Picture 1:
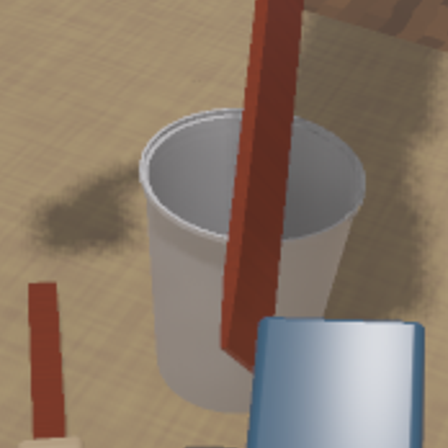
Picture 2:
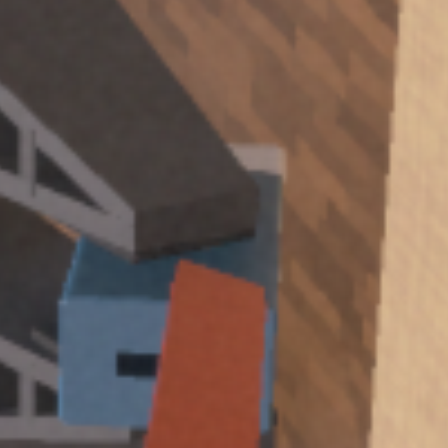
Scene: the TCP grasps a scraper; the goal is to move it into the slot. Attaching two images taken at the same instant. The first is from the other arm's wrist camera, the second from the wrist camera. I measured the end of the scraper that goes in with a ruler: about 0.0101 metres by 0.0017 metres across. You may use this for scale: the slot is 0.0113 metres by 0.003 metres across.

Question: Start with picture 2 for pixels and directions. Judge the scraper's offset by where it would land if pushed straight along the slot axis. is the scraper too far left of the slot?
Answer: no
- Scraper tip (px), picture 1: (242, 363)
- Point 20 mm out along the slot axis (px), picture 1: (358, 182)
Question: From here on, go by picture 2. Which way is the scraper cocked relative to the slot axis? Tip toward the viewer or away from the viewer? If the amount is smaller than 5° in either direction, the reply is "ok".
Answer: ok
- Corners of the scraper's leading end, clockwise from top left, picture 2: (180, 258), (264, 287), (261, 294), (177, 265)
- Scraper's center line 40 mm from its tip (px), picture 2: (203, 434)
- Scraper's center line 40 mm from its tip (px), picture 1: (276, 44)
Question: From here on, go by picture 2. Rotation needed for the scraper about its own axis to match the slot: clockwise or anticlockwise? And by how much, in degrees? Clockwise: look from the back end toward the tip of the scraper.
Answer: Anticlockwise, 17°
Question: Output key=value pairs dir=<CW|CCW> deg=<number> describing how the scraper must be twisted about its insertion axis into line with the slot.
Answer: dir=CCW deg=17
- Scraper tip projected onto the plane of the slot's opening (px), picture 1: (241, 375)
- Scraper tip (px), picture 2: (221, 276)
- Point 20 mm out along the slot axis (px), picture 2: (154, 444)
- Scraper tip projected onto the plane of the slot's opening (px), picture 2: (221, 272)
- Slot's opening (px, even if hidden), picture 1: (347, 360)
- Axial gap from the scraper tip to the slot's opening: 1.3 mm
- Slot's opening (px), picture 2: (166, 366)
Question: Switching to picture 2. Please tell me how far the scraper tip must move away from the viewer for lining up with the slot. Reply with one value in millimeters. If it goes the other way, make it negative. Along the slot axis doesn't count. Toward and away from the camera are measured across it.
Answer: 12.0
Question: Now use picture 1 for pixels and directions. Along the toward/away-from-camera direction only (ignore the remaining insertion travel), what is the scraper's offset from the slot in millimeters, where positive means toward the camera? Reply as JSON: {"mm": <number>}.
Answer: {"mm": -7.0}
